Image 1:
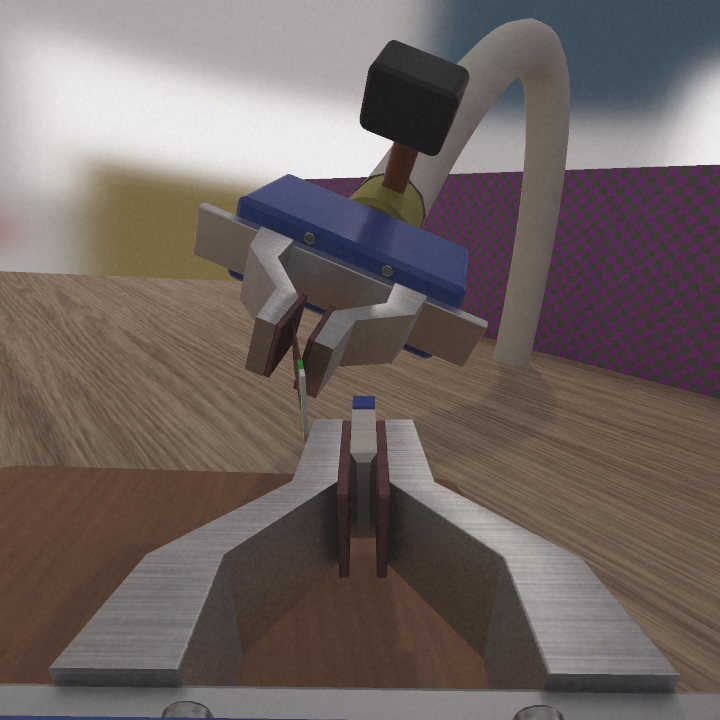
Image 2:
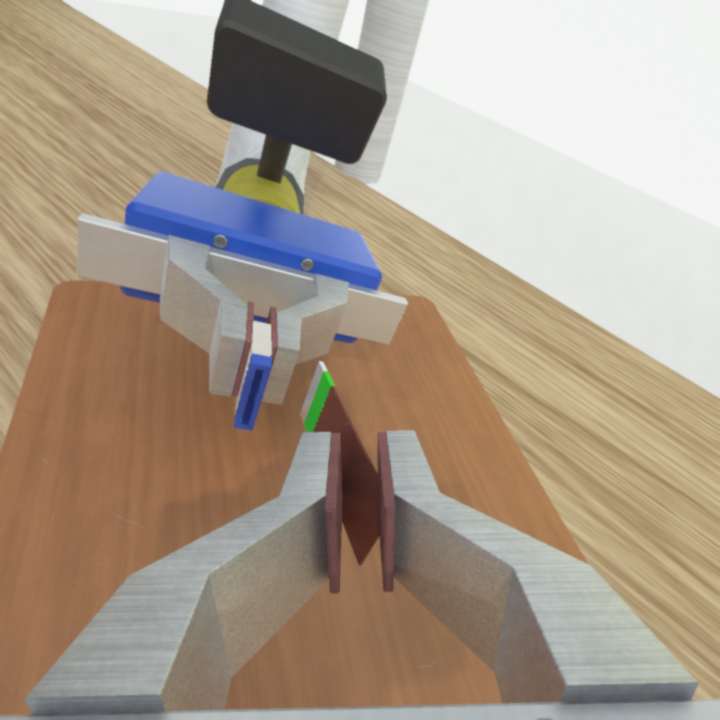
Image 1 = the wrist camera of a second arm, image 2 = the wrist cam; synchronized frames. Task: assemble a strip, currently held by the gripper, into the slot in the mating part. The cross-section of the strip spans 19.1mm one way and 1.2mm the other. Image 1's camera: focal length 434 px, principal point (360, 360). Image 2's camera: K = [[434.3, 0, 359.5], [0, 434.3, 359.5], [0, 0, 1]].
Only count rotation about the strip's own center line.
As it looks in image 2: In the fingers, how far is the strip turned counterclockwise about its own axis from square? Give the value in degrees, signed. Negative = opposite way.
-22
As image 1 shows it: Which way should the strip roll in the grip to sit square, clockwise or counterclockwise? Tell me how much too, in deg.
22° clockwise
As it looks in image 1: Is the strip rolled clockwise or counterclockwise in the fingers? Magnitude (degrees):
22° counterclockwise
